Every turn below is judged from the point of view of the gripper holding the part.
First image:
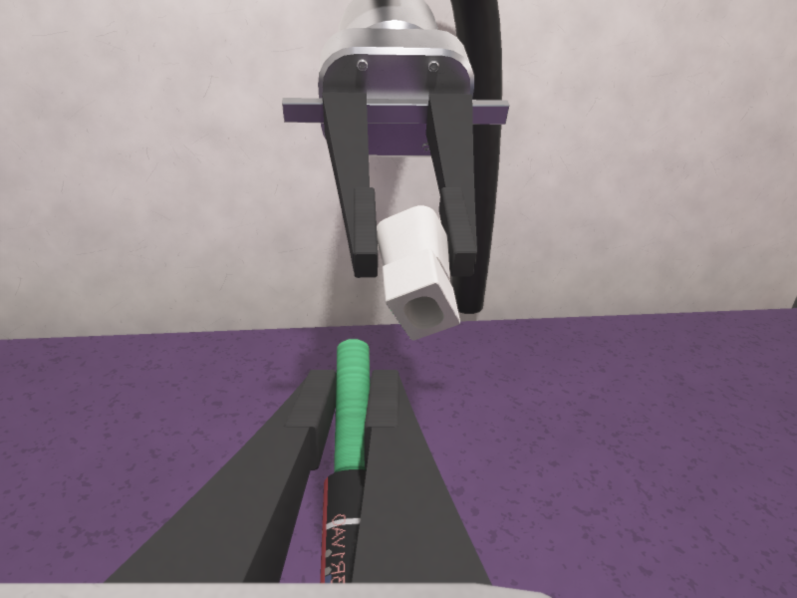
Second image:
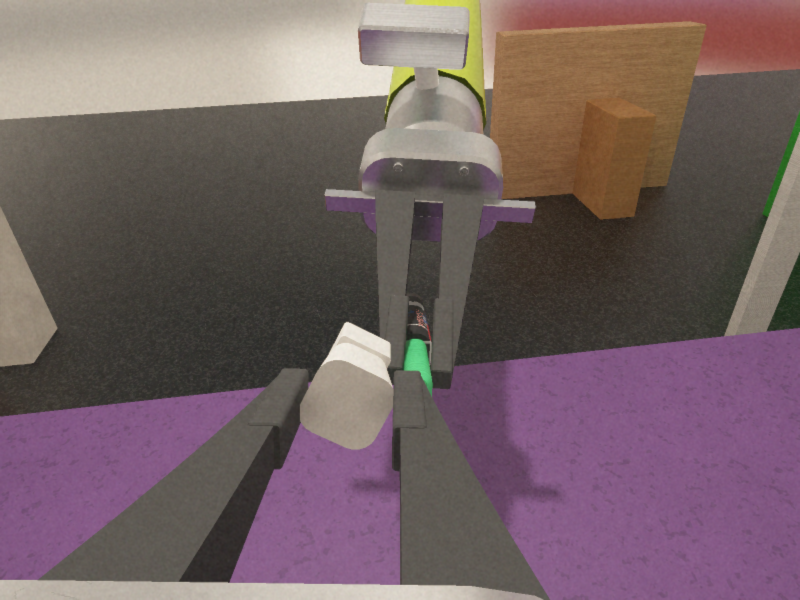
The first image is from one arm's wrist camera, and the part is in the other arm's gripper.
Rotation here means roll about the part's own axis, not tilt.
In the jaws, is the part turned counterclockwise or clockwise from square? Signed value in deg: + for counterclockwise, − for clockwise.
-27
